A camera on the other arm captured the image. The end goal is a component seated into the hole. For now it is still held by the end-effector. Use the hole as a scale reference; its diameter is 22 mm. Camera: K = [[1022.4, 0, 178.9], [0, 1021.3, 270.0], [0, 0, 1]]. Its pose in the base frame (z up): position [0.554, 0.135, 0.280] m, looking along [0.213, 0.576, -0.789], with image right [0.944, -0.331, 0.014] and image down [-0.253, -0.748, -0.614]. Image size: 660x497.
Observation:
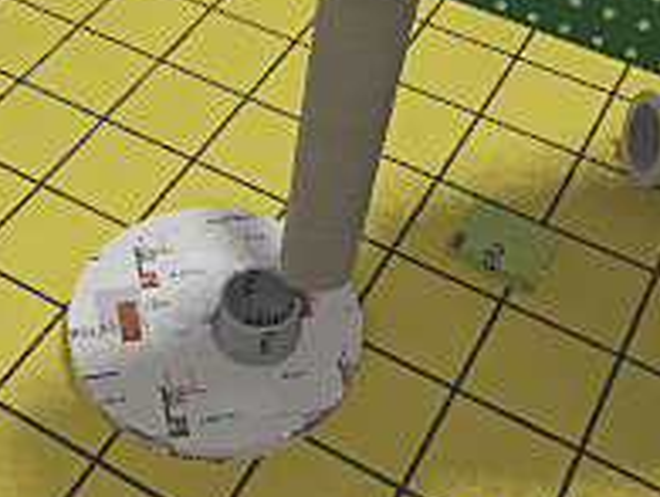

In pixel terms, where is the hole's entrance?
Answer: (259, 298)
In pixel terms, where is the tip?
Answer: (316, 262)
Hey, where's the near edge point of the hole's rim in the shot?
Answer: (254, 326)
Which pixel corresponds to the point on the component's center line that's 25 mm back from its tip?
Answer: (328, 203)
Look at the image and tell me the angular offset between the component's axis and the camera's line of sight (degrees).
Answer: 39
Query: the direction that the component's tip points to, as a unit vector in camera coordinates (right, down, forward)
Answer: [-0.01, 0.61, 0.79]
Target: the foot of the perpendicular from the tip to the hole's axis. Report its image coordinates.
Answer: (266, 241)
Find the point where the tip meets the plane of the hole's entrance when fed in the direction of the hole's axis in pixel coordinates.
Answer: (306, 318)
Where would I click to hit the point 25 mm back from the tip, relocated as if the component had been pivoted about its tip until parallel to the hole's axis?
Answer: (328, 203)
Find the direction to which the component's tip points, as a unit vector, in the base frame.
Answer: [0.00, 0.00, -1.00]
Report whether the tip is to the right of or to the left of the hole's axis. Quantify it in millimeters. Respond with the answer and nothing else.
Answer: 15 mm right
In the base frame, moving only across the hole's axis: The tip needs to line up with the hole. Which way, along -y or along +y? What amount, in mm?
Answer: 11 mm +y
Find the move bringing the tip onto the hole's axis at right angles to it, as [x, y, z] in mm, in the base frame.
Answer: [-10.5, 11.5, 0.0]
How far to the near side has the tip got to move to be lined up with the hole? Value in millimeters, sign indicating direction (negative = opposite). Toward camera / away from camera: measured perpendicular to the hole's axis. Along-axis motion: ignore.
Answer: -5
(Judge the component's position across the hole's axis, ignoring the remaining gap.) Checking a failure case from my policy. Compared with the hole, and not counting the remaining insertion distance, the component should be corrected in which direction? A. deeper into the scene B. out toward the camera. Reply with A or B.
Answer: A
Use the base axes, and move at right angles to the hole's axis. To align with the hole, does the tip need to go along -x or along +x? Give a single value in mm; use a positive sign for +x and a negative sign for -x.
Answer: -11
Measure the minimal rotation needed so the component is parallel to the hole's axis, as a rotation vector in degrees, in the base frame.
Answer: [0, 0, 0]
